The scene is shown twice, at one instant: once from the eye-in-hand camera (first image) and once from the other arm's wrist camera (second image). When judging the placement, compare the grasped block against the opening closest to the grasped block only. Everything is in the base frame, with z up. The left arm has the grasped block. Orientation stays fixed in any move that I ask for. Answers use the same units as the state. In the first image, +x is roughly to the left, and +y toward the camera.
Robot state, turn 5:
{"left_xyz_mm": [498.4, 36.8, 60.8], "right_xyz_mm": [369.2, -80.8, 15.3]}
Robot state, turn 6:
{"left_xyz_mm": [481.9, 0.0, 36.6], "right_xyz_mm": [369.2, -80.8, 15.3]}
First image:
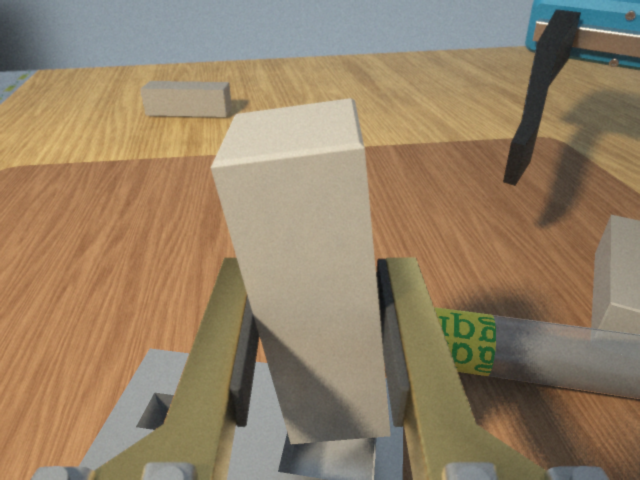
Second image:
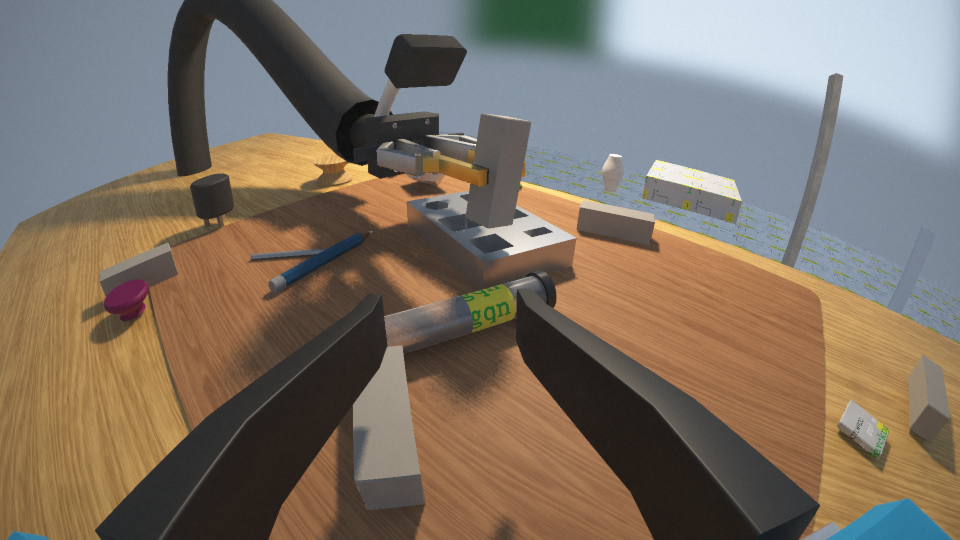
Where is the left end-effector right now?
[481.9, 0.0, 36.6]

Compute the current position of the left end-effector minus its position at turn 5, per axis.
[-16.5, -36.8, -24.2]

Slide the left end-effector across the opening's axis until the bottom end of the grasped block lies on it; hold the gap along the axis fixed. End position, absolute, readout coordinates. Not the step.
[483.6, -1.0, 36.6]
